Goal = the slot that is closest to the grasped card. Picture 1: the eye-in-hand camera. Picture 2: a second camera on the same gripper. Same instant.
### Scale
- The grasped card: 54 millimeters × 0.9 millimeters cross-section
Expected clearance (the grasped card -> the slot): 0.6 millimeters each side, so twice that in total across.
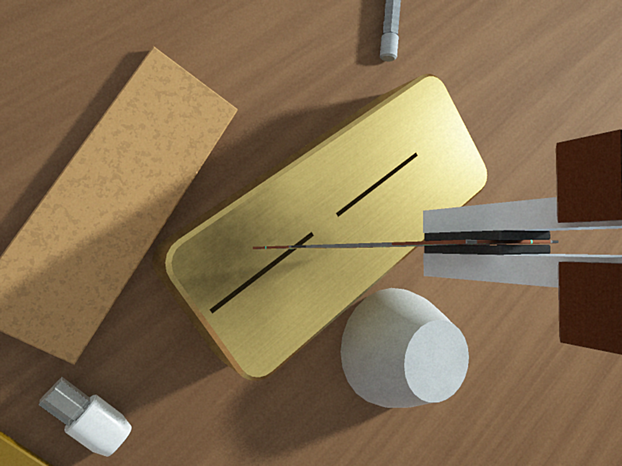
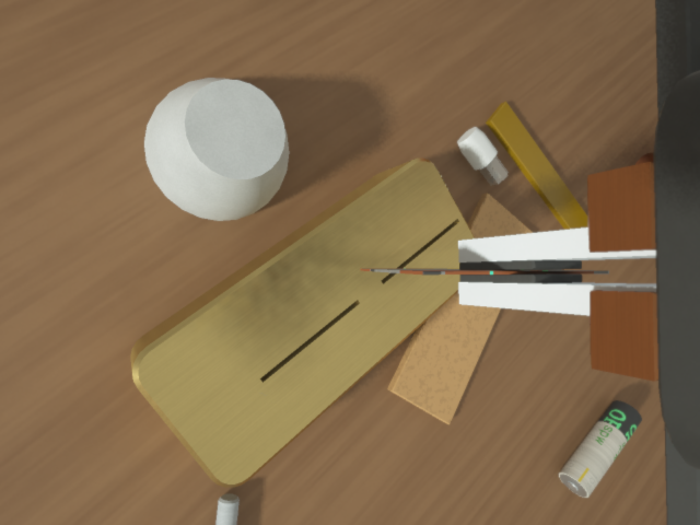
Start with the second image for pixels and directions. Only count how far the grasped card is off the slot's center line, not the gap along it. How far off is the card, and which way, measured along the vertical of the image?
9.1 mm toward the bottom
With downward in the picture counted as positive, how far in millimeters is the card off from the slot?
+9.1 mm
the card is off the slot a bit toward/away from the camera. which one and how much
toward, 13.1 mm
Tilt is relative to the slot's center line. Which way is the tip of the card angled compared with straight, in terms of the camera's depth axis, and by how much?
Away from the camera, 16°
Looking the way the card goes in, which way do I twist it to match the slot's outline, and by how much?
Counterclockwise, 35°
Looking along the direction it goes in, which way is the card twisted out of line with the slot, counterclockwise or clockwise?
It's twisted 35° clockwise out of line.
